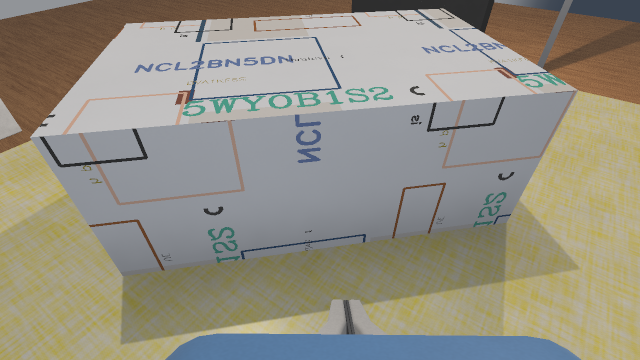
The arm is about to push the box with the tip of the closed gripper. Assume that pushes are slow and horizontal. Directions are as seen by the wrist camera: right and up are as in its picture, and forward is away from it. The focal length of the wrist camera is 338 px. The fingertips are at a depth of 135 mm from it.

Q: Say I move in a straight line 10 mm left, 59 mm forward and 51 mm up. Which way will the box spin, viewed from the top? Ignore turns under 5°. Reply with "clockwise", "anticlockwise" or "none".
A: none

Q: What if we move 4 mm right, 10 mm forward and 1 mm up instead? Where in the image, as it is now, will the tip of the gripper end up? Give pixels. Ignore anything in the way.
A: (352, 300)

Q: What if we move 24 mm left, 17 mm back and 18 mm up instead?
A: (281, 280)
